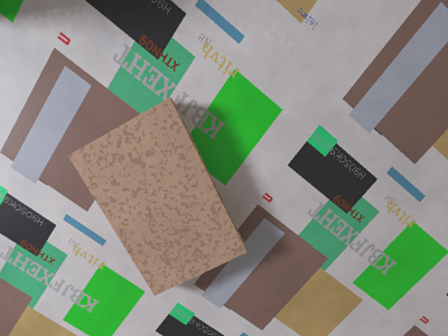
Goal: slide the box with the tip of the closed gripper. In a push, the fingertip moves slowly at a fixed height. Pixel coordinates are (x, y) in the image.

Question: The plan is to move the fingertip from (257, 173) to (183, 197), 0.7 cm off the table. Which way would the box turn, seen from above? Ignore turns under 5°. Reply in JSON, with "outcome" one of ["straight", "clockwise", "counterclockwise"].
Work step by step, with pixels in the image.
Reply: In the image, it goes mostly left.
The center of mass is at (163, 202).
The push's line passes through the center of mass.
Pushing left, through the center of mass, slides it with almost no turn.
Answer: {"outcome": "straight"}
